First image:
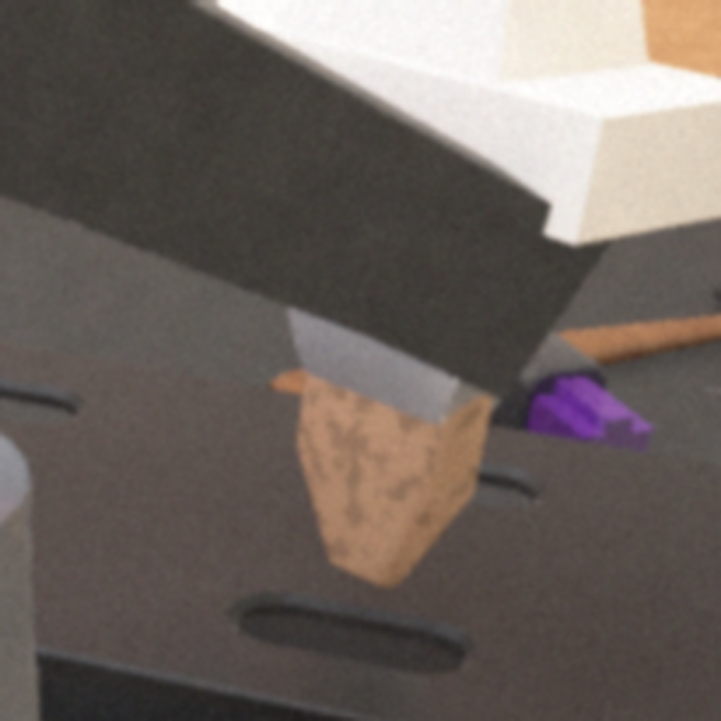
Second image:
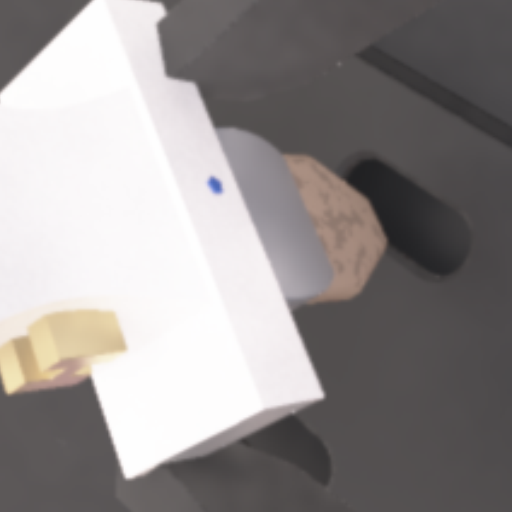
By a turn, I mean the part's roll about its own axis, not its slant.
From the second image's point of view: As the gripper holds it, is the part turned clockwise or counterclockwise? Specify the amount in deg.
Counterclockwise, 27°
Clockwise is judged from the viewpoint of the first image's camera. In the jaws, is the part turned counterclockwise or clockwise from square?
Counterclockwise
